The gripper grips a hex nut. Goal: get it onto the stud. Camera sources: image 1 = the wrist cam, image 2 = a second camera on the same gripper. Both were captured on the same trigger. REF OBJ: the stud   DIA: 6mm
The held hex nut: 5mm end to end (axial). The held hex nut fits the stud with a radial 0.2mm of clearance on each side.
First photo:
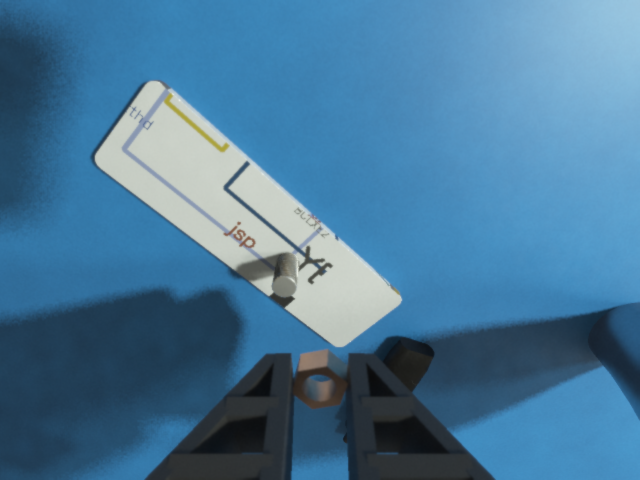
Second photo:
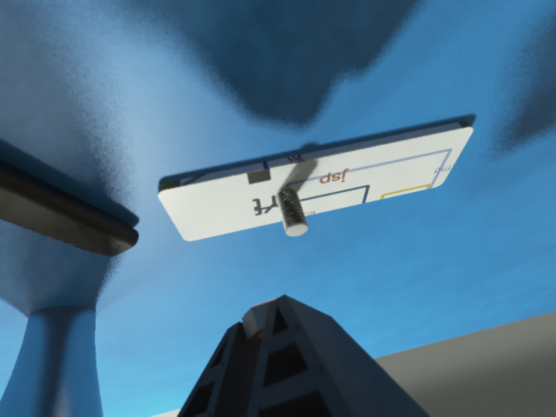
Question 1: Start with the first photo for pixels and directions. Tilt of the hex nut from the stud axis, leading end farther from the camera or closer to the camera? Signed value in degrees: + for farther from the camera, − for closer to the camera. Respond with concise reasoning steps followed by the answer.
Leading end at (320, 369)
10 mm back along its center line: (317, 409)
If it were straight, that would be at (321, 412)
The difference has a component of 2.7 px closer to the camera
At about 3.88 px/mm, that's 2.7 / 3.88 = 0.7 mm
Its tail end leans asin(0.7 / 10) = 4° that way, so its leading end points farther from the camera
Answer: 4
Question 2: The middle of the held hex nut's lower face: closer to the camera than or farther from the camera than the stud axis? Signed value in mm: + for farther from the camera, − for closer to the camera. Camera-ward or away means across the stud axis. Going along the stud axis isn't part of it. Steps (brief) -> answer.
The first photo: leading end at (320, 369), stud at (284, 287)
The second photo: leading end at (265, 308), stud at (297, 230)
Let g be the gap along the axis, d the offset away from the first photo's camera, and s the offset to the right in the first photo
s ≈ 9.0 mm
In the first photo it looks 15.2 mm out along the axis: 0.57 g + 0.82 d - 0.07 s = 15.2
In the second photo it looks 14.4 mm out along the axis: 0.87 g - 0.41 d + 0.26 s = 14.4
Solving: g = 17.3 mm, d = 7.3 mm
Answer: 7.3
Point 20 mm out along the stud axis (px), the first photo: (275, 349)
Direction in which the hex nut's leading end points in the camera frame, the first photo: [0.06, -0.39, 0.92]
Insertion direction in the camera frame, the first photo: [0.00, -0.46, 0.89]
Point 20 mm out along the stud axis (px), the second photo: (320, 308)
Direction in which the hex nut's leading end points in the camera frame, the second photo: [-0.31, -0.79, 0.53]
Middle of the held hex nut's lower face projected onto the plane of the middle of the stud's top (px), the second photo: (251, 241)
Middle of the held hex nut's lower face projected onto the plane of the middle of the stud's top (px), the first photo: (320, 315)
